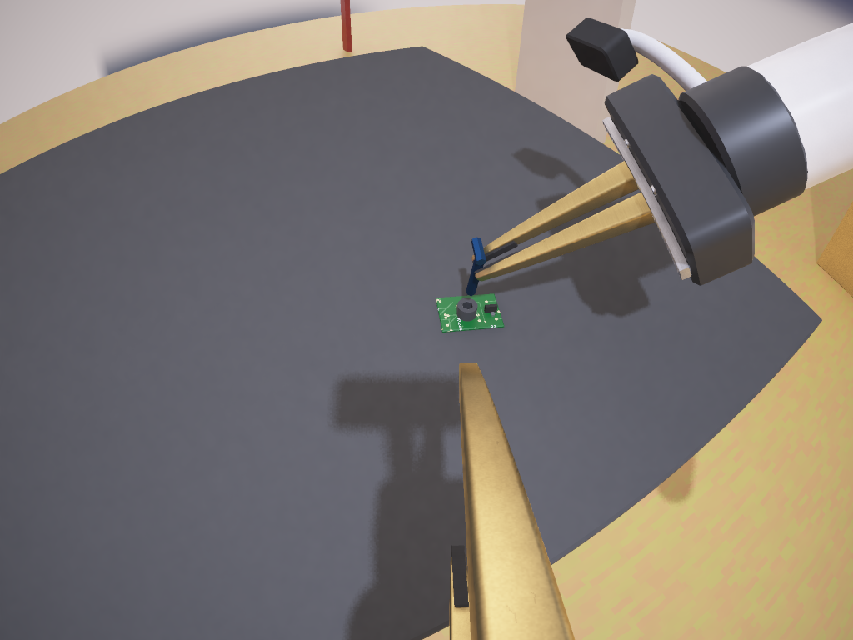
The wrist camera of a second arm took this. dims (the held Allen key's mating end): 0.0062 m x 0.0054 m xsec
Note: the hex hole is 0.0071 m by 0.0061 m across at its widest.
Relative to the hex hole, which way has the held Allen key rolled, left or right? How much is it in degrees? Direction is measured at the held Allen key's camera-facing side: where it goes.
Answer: Hard to tell from this view: probably between 20 degrees left and 15 degrees right. I'd look again from closer, or from another side.

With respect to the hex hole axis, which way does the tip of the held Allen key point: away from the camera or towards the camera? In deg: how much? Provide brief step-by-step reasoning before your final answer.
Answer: If it were straight, the held Allen key would be seen about 45° from end-on
It's seen about 34° from end-on
Its tail end leans 45 - 34 = 11° towards the camera, so its tip points away from the camera
So: 11 degrees away

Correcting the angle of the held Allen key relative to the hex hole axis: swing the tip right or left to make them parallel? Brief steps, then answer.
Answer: Tip at (470, 292)
30 mm back along its center line: (478, 264)
If it were straight, that would be at (474, 256)
The difference has a component of 4.2 px right
At about 1.71 px/mm, that's 4.2 / 1.71 = 2.5 mm
Its tail end leans asin(2.5 / 30) = 5° that way, so its tip points left
So: right

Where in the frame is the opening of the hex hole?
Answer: (467, 305)

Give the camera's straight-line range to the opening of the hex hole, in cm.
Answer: 30.1 cm

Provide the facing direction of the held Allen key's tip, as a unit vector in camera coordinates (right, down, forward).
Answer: [-0.07, 0.48, 0.87]

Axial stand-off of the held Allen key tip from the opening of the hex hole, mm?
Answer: 11.5 mm

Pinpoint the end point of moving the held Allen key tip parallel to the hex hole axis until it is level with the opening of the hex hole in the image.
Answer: (469, 304)
